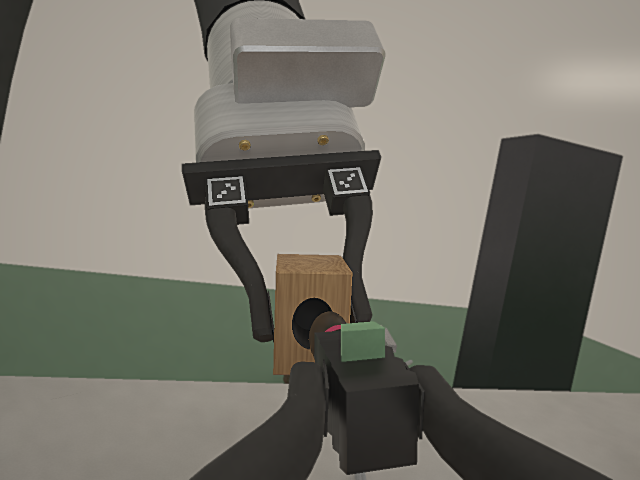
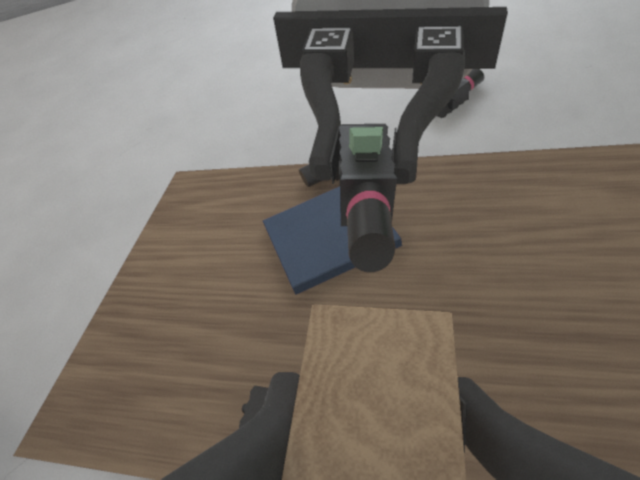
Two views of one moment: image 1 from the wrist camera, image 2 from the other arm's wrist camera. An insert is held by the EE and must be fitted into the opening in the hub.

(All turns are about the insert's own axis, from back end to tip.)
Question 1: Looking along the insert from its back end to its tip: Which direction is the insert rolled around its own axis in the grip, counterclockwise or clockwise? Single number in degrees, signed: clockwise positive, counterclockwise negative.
-3
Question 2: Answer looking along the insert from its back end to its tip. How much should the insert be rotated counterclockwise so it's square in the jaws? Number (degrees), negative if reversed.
-3
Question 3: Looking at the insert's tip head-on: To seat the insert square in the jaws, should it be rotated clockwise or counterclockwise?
counterclockwise
